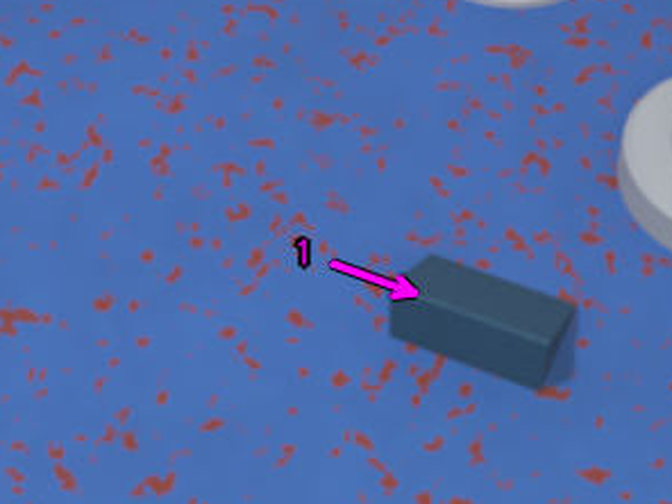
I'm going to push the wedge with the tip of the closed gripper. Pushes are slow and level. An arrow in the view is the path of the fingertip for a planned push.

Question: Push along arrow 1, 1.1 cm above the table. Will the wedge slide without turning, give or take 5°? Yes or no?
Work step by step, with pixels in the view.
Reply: The push goes from (333, 263) to (413, 293).
In the view, it goes mostly right.
The center of mass is at (479, 317).
The push's line passes through the center of mass.
Pushing right, through the center of mass, slides it with almost no turn.
Answer: Yes
